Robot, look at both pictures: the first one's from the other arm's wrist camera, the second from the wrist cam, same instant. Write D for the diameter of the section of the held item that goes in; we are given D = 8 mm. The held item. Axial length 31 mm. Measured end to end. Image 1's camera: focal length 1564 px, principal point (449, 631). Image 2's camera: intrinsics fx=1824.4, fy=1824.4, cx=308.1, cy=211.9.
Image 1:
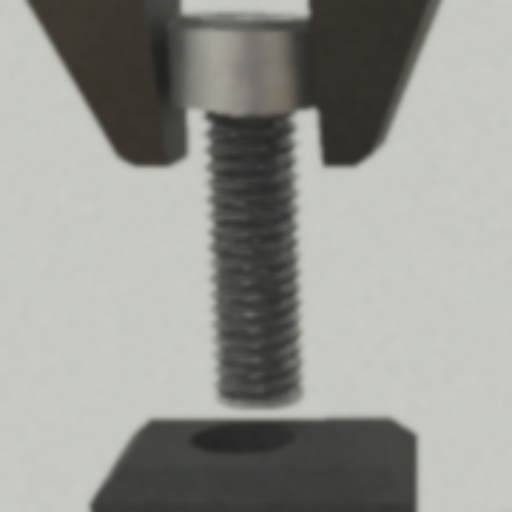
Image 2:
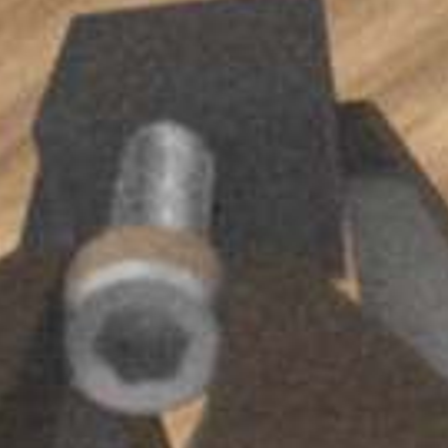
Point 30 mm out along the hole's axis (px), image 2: (136, 388)
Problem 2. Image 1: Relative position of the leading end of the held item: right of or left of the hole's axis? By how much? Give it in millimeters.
Right, 1.6 mm
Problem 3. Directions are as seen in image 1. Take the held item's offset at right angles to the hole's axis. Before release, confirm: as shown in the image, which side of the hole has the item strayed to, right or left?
Right
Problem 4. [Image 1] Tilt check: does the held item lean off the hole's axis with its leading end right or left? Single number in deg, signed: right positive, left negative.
-1
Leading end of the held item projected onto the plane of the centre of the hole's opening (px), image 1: (260, 420)
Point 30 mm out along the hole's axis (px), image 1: (220, 57)
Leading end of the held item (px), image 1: (259, 398)
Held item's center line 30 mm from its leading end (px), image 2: (143, 339)
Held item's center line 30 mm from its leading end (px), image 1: (247, 25)
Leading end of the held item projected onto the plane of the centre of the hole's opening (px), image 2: (169, 154)
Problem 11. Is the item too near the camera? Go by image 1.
No
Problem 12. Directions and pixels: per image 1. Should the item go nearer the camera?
Yes
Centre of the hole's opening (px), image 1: (242, 438)
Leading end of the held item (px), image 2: (167, 164)
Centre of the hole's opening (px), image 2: (168, 209)
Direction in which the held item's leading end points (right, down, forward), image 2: [-0.01, -0.44, 0.90]
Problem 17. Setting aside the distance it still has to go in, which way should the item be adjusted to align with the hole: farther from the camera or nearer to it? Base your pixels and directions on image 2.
Farther
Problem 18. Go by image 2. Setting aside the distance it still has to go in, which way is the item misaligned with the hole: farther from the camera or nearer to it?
Nearer
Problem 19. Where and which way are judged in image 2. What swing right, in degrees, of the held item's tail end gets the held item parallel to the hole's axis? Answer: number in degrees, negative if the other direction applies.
-1
